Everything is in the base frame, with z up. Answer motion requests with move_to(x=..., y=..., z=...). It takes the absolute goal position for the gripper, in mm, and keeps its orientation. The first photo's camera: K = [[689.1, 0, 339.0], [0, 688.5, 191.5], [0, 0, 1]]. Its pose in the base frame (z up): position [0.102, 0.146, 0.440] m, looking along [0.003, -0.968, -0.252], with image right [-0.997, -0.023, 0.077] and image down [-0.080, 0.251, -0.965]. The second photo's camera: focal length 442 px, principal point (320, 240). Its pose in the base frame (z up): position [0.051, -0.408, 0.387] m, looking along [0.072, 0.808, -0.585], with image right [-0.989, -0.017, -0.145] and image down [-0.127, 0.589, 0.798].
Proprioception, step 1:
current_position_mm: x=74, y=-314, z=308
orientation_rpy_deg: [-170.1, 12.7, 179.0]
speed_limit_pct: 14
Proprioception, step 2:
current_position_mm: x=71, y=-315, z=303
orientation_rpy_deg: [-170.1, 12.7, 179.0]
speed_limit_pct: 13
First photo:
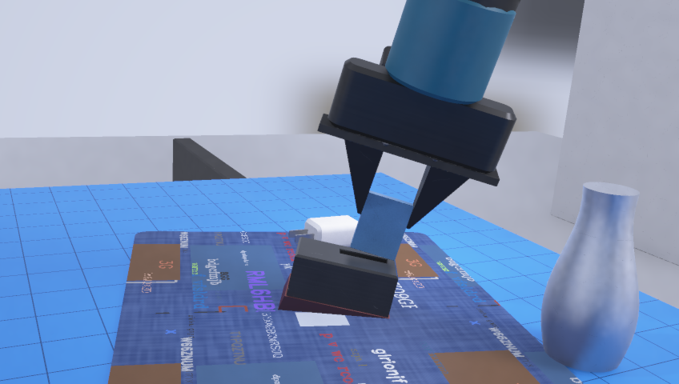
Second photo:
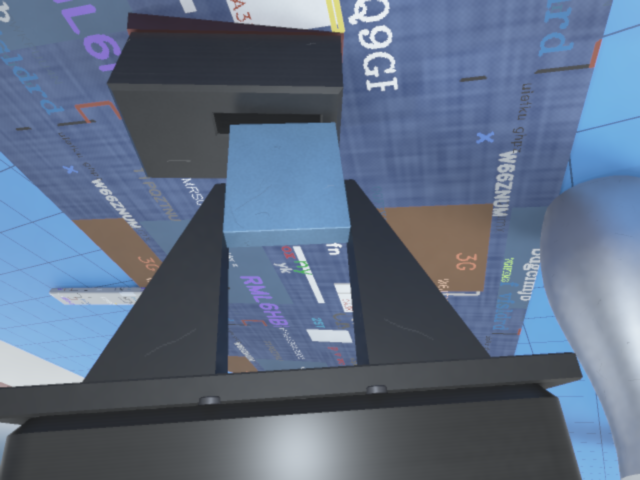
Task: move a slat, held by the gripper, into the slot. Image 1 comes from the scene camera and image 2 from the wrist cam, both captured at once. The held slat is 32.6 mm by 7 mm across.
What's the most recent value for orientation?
[-170.1, 12.7, 179.0]
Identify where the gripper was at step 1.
x=74, y=-314, z=308
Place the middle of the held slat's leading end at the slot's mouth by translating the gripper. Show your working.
Now at x=71, y=-315, z=303
Move by x=6, y=1, z=-3
x: 71 + 6 = 77
y: -315 + 1 = -314
z: 303 - 3 = 300
Final answer: move_to(x=77, y=-314, z=300)
